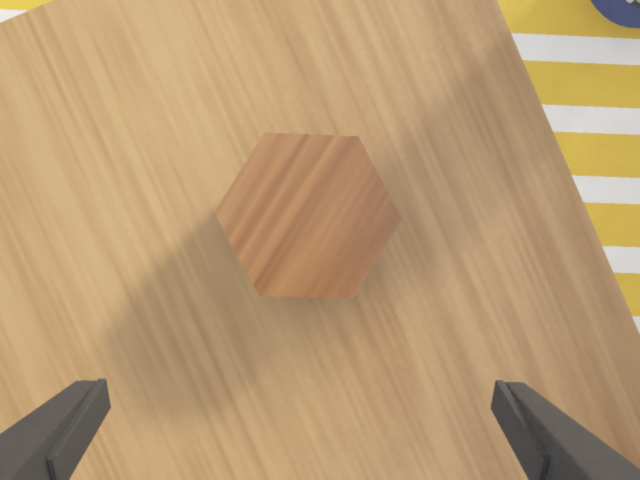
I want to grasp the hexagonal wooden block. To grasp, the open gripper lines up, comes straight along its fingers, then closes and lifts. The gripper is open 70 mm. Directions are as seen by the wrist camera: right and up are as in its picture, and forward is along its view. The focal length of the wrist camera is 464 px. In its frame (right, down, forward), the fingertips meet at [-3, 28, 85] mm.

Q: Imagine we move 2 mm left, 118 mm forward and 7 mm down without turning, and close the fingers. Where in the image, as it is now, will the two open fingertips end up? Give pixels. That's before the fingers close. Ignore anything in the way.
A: [228, 320] and [388, 321]

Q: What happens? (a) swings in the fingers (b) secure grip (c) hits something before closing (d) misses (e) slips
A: d

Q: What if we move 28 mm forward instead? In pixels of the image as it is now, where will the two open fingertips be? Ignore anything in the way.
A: [161, 354] and [450, 356]
